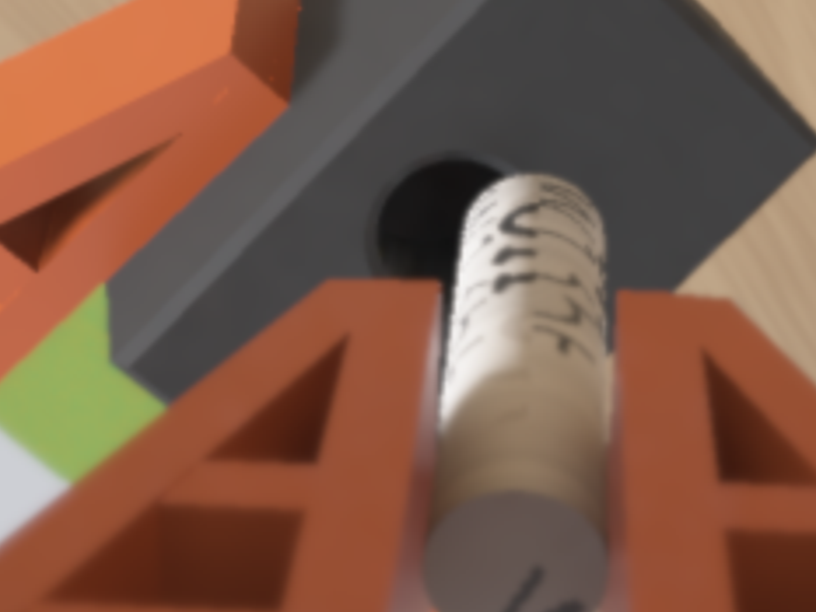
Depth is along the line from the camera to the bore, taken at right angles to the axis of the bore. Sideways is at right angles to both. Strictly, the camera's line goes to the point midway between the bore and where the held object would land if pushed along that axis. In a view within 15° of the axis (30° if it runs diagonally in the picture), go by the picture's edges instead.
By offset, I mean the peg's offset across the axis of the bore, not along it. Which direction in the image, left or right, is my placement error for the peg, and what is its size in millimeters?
Right, 3.8 mm

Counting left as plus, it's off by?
-3.8 mm

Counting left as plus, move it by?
3.8 mm

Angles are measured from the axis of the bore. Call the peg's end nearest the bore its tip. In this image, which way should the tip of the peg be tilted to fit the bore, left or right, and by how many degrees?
Left, 10.6 degrees

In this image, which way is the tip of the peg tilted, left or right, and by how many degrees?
Right, 10.6 degrees

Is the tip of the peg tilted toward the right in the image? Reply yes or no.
yes
